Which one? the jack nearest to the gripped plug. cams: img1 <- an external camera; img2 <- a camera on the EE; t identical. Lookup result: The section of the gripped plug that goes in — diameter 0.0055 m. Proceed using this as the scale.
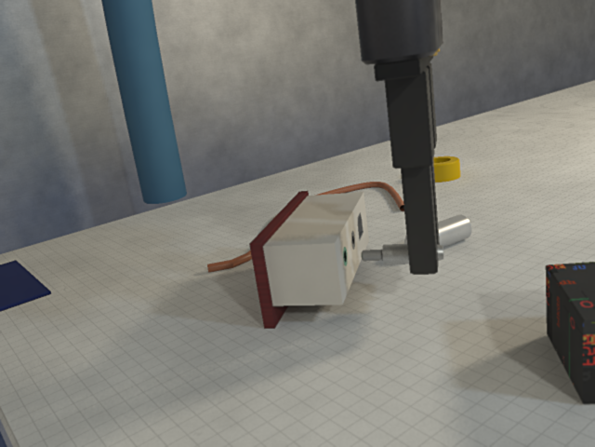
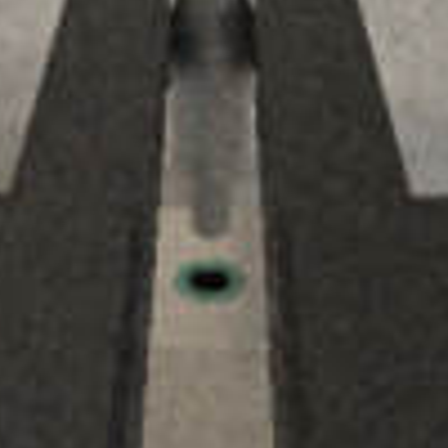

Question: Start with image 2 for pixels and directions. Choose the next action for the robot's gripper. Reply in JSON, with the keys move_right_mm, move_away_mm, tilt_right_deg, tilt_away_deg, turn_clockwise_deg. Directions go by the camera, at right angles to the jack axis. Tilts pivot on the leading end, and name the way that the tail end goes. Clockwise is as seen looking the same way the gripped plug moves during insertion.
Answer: {"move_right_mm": 0.0, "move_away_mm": 0.0, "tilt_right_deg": 0, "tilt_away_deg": 0, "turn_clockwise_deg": 0}
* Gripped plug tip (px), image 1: (361, 255)
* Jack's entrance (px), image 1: (345, 256)
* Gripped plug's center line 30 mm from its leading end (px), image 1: (422, 253)
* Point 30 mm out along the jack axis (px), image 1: (405, 254)
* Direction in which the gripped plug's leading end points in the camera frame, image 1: [-0.96, 0.05, 0.29]
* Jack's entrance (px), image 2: (209, 281)
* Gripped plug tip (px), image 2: (210, 231)
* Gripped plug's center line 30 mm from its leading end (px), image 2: (211, 30)
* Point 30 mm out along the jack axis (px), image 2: (211, 91)
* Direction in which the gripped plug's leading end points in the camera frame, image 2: [0.01, 0.93, 0.36]
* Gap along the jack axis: 8.5 mm
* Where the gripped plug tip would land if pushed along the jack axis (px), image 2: (209, 281)
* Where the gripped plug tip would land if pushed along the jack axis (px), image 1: (345, 256)
